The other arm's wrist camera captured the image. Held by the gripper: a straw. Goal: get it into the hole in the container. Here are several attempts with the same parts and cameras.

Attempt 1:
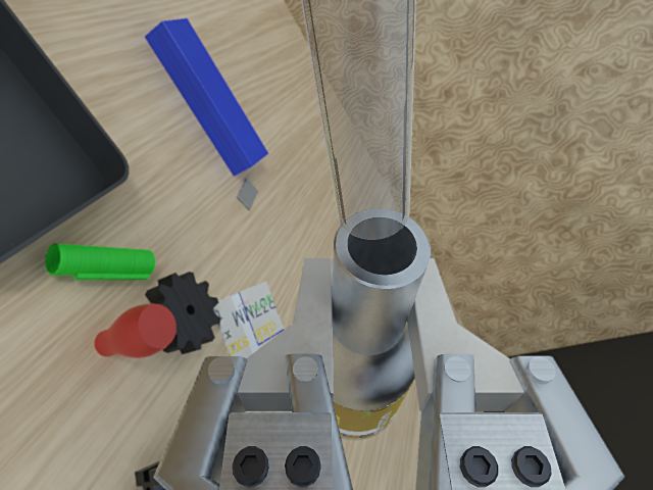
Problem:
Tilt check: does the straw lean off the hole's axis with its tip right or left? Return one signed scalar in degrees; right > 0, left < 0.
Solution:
8
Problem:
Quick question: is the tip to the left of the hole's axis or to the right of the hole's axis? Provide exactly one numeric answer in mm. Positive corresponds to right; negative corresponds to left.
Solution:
-2
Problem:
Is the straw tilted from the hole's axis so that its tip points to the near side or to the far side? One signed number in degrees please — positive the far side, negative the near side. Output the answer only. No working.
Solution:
0
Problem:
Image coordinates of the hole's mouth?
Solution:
(382, 244)
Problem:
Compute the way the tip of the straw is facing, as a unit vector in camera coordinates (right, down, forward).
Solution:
[0.14, 0.60, 0.79]

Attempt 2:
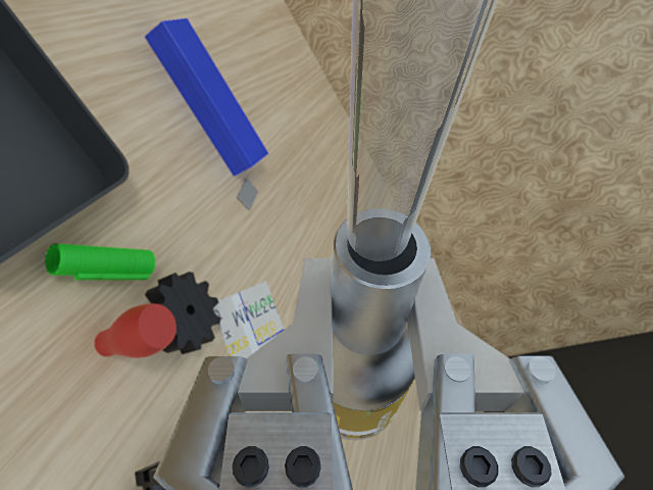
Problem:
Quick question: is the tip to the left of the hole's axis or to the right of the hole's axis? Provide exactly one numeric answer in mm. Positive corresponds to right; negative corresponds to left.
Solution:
-1
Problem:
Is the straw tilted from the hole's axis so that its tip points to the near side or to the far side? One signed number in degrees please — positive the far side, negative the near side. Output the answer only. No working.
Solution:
13
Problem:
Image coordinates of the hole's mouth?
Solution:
(382, 244)
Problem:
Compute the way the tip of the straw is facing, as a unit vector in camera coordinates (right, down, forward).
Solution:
[0.04, 0.38, 0.92]

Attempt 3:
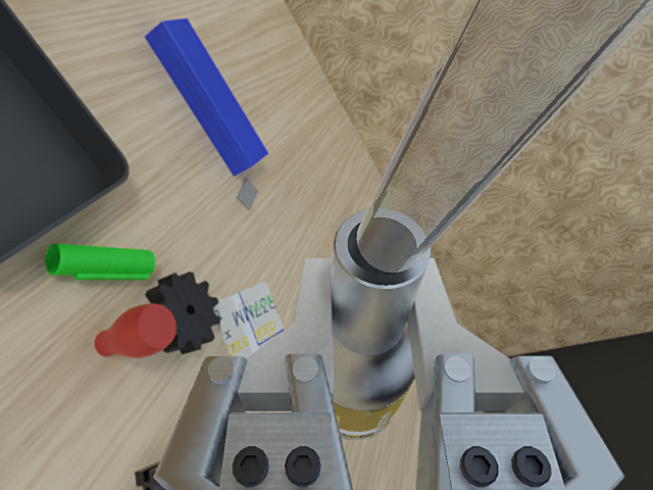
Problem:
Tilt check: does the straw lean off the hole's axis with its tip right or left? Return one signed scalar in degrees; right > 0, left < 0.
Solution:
-10
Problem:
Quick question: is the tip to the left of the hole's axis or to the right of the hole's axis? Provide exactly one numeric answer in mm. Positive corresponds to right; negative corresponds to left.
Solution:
1
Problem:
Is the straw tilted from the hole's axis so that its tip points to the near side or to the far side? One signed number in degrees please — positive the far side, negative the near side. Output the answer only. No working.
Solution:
11
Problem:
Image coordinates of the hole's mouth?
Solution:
(382, 244)
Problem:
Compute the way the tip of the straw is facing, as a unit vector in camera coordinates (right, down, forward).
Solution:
[-0.12, 0.38, 0.92]
